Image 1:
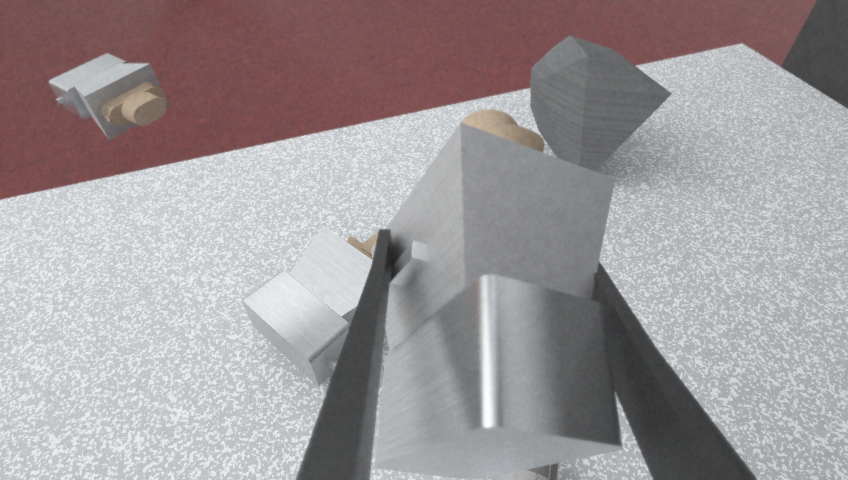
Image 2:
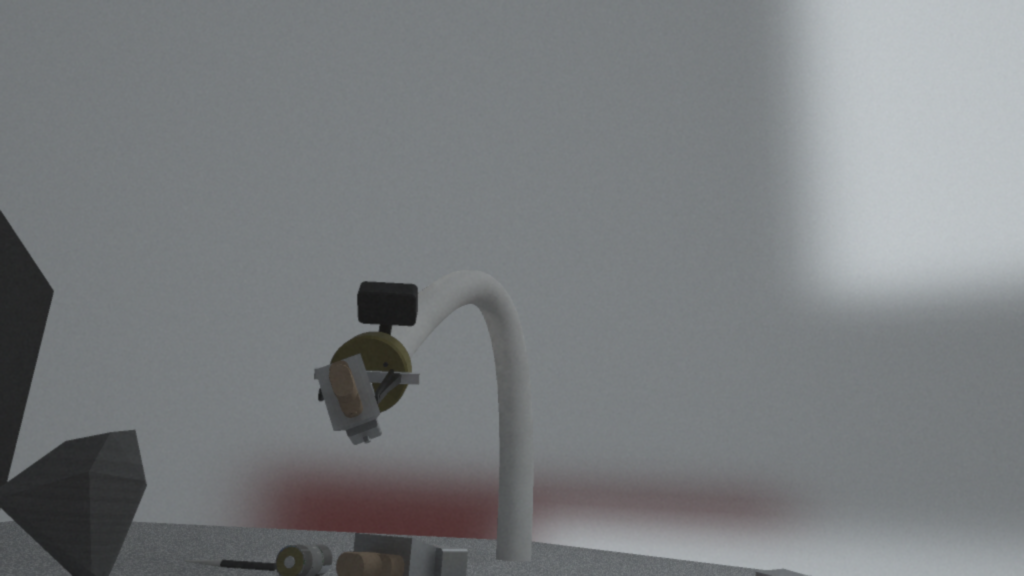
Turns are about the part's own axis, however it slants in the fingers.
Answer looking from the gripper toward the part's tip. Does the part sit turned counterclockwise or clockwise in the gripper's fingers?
clockwise
